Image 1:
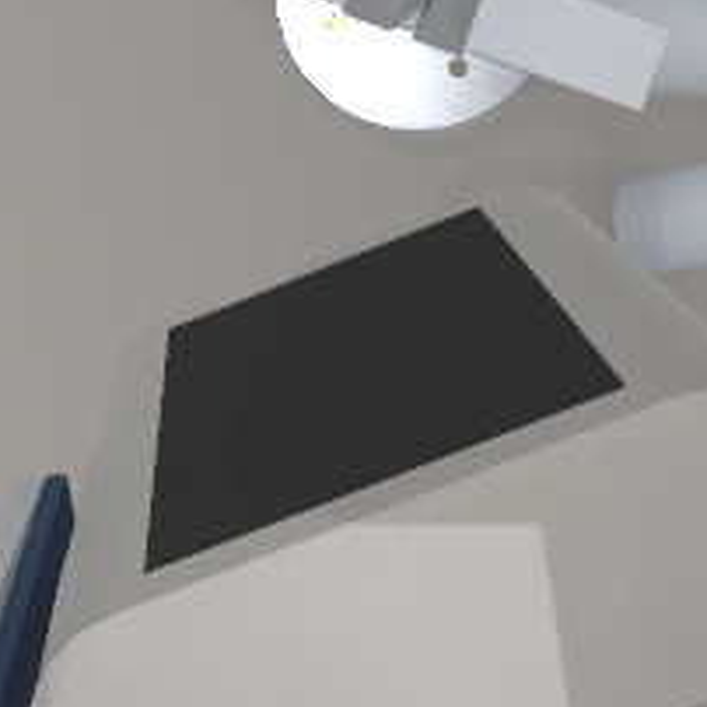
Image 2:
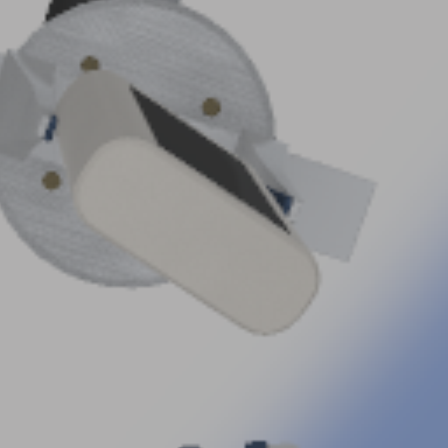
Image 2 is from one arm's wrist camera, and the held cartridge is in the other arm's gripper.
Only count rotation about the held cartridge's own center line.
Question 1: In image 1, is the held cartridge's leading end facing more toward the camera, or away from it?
Away
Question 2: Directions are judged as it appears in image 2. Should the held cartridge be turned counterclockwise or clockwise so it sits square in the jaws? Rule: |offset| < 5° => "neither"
Counterclockwise
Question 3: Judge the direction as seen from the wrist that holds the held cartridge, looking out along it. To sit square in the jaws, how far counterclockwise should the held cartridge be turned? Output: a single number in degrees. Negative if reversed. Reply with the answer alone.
-16.1
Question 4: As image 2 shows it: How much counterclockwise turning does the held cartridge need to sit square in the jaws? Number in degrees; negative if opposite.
16.1
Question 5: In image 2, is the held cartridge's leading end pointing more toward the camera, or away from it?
Toward
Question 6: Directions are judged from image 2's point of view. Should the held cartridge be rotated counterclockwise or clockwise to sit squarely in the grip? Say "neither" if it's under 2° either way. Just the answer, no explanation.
Counterclockwise
